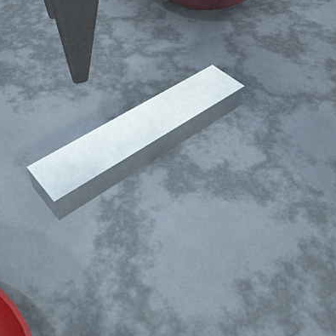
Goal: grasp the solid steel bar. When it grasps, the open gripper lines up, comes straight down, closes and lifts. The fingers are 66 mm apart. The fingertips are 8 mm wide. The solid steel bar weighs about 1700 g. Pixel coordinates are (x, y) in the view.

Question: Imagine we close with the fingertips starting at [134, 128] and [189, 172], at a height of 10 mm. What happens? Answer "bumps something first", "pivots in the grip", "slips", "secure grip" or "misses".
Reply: bumps something first
